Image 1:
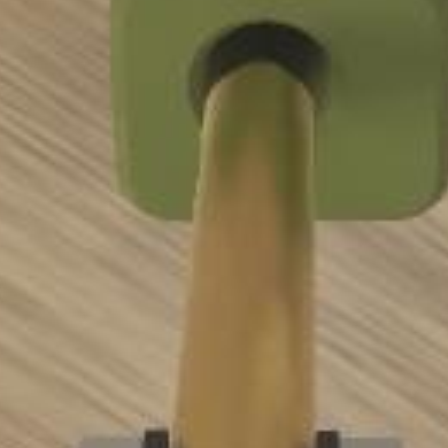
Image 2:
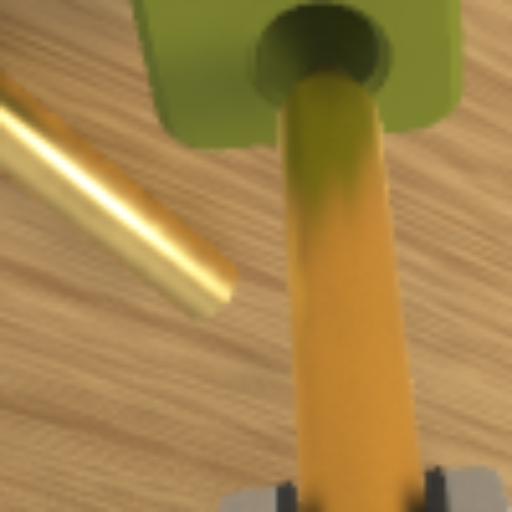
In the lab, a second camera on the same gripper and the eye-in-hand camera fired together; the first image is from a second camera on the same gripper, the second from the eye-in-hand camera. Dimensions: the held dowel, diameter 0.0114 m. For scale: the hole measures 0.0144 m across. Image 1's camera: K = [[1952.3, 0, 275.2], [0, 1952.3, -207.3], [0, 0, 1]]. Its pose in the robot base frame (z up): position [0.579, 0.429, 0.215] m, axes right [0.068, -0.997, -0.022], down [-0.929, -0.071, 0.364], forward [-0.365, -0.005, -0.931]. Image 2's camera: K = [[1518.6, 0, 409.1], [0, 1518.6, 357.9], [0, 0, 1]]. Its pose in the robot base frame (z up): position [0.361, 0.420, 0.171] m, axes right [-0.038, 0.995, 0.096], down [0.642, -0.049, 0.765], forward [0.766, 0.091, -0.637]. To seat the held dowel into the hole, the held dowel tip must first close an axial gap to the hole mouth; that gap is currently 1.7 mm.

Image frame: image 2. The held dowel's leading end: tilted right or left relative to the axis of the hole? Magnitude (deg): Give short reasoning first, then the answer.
Leading end at [325, 80]
50 mm back along its center line: [355, 424]
If it were straight, that would be at [357, 423]
The difference has a component of 2.1 px left
At about 10.58 px/mm, that's 2.1 / 10.58 = 0.2 mm
Its back end leans asin(0.2 / 50) = 0° that way
So: 0 degrees
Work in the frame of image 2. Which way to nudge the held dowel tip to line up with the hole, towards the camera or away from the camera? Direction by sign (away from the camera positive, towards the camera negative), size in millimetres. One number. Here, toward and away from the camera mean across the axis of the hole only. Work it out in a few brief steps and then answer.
Image 2: leading end at [325, 80], hole at [318, 61]
Image 1: leading end at [261, 81], hole at [267, 86]
Let g be the gap along the axis, d the offset away from image 2's camera, and s the offset to the right in image 2
s ≈ 0.6 mm
In image 2 it looks 2.3 mm out along the axis: 0.63 g + 0.78 d = 2.3
In image 1 it looks -0.5 mm out along the axis: 0.5 g - 0.87 d + 0.04 s = -0.5
Solving: g = 1.7 mm, d = 1.6 mm
So: -1.6
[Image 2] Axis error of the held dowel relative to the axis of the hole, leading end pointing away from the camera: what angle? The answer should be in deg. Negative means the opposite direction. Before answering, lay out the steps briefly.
If it were straight, the held dowel would be seen about 40° from end-on
It's seen about 40° from end-on
Its back end leans 40 - 40 = 0°
So: 0
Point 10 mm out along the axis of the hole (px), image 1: [264, 136]
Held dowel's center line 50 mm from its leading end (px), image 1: [246, 387]
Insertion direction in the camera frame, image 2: [-0.10, -0.77, 0.64]
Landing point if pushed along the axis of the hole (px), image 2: [324, 71]
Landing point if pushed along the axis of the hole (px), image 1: [261, 73]
